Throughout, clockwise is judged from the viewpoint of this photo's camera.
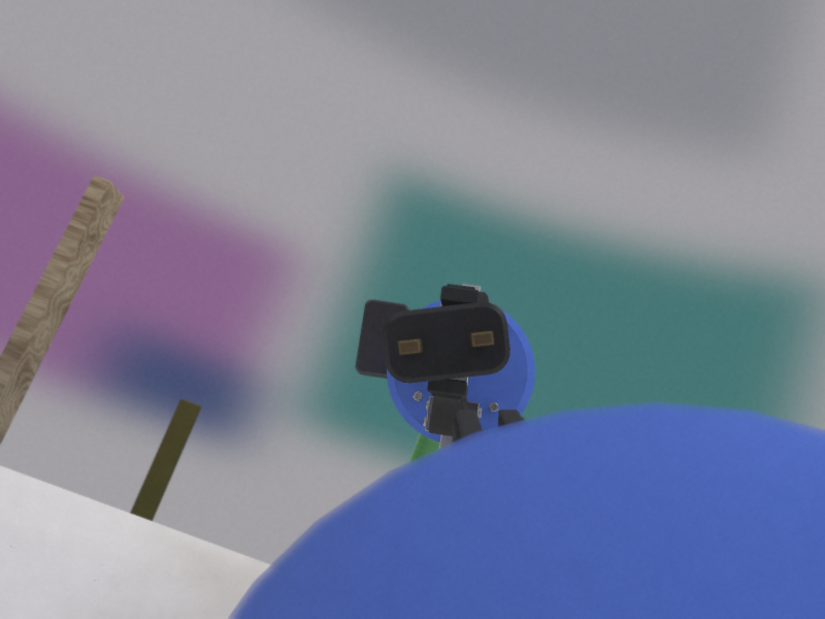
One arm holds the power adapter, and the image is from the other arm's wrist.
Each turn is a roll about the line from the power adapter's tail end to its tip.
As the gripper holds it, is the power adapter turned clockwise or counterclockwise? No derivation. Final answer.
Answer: counterclockwise
